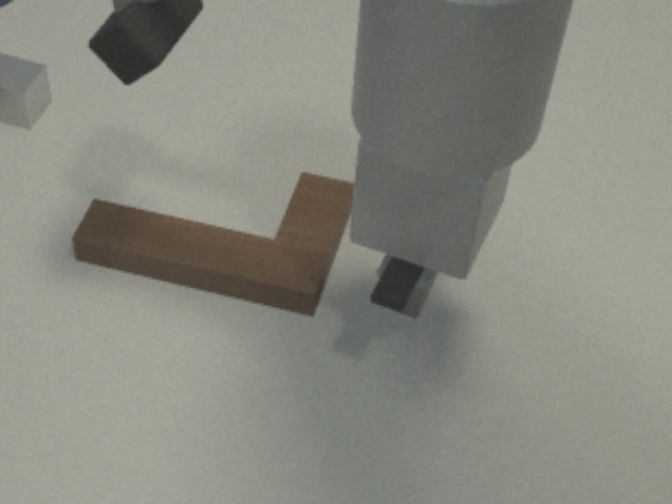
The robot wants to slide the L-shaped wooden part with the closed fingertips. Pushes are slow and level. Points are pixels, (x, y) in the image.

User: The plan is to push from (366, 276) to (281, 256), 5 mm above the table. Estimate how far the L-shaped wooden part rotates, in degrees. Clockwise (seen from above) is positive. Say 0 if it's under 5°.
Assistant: 0
